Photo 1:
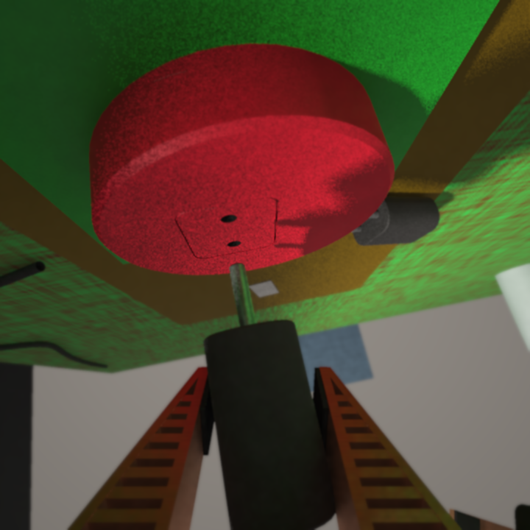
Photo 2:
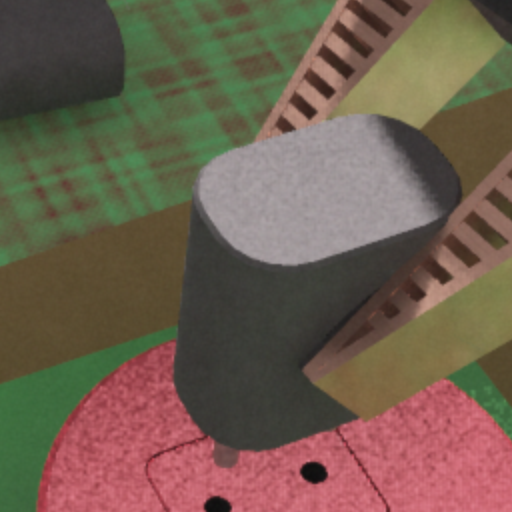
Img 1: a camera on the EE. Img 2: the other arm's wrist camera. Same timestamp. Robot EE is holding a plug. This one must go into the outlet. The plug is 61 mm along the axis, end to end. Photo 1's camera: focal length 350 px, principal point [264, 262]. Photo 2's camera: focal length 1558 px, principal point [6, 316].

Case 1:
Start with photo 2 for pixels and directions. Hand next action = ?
It's lined up and straight, so guide it straight in.
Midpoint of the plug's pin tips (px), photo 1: [239, 275]
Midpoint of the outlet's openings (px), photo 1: [231, 232]
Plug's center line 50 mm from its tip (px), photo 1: [273, 458]
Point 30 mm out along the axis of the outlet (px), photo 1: [249, 325]
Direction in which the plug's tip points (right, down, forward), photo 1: [-0.20, -0.92, 0.33]
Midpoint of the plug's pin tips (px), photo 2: [275, 441]
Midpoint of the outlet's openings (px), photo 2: [266, 490]
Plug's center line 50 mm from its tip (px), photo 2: [317, 239]
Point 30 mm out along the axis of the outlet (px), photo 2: [287, 386]
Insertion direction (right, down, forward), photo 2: [0.01, 0.64, 0.77]
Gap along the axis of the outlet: 14.4 mm
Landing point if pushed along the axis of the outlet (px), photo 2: [265, 488]
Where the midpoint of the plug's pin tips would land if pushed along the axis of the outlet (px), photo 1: [230, 232]
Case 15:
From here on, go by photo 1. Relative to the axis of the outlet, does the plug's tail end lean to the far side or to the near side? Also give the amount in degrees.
0.0 degrees
